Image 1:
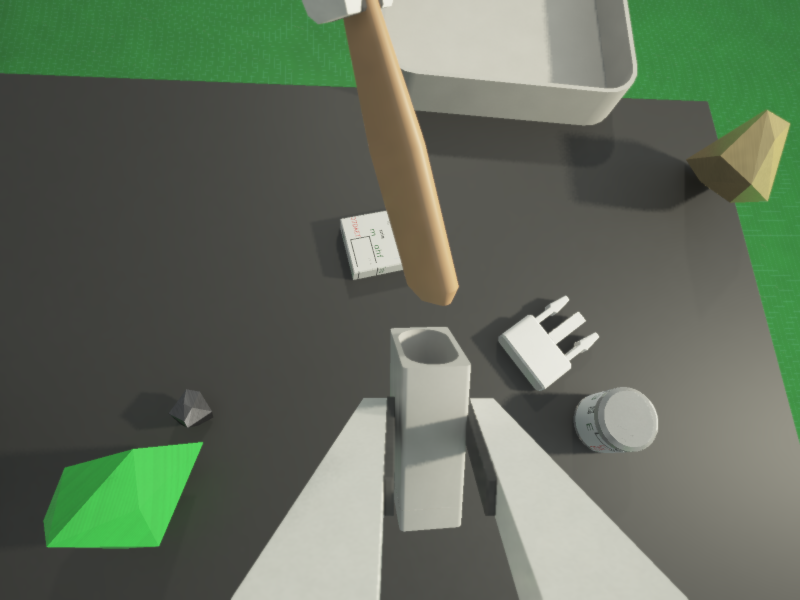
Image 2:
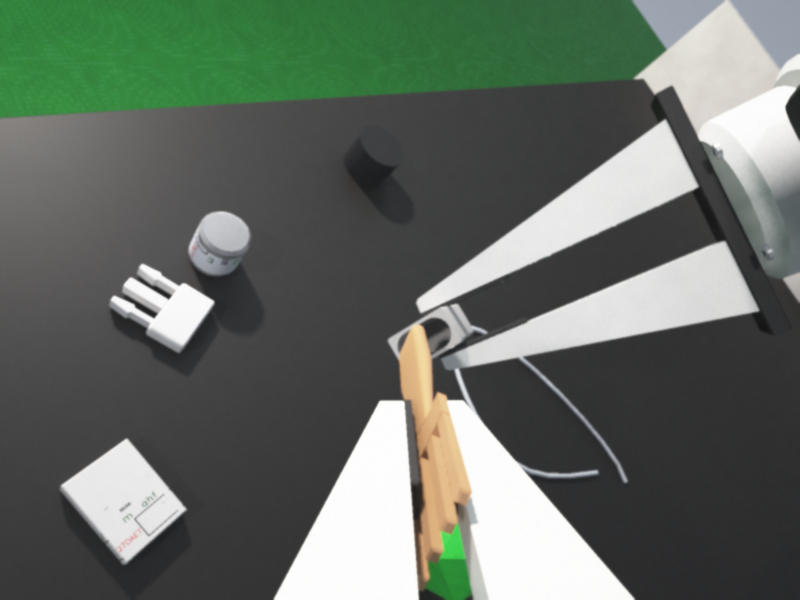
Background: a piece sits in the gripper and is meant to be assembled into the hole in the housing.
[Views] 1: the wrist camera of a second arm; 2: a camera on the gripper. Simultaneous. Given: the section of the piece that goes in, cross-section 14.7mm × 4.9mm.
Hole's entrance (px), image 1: [427, 345]
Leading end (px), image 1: [436, 300]
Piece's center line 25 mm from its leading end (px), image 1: [409, 198]
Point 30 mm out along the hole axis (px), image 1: [431, 217]
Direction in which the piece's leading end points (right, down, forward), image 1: [0.26, 0.86, 0.45]
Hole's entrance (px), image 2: [423, 340]
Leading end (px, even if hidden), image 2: [411, 340]
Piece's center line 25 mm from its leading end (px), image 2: [414, 363]
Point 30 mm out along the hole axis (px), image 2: [404, 349]
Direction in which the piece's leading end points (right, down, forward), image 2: [-0.02, -0.21, 0.98]
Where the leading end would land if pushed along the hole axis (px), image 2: [417, 338]
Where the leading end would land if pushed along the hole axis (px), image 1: [434, 342]

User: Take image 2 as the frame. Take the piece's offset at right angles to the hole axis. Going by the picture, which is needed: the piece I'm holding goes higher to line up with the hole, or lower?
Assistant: lower

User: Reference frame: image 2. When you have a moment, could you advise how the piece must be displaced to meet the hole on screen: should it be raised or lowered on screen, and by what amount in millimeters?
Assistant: Lowered, 0.8 mm

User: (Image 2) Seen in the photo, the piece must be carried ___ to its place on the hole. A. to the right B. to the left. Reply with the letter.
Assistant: A

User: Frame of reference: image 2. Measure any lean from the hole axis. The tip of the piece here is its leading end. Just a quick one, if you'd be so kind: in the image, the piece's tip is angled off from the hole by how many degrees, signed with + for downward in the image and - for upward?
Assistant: -10°

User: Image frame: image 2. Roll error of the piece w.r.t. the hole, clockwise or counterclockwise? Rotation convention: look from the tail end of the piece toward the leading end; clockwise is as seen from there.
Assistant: Counterclockwise

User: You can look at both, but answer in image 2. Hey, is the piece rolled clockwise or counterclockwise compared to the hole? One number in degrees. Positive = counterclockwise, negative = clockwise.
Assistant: 34

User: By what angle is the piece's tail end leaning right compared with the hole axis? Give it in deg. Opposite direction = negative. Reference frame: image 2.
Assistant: 15

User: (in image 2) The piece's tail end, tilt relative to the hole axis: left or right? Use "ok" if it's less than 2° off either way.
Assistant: Right

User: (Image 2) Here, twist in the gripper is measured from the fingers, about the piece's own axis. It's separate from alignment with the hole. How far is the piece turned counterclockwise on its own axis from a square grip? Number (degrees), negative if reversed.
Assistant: -23

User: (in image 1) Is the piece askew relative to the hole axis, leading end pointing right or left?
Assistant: Right

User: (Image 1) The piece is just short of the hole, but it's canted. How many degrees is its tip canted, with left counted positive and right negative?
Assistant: -15°
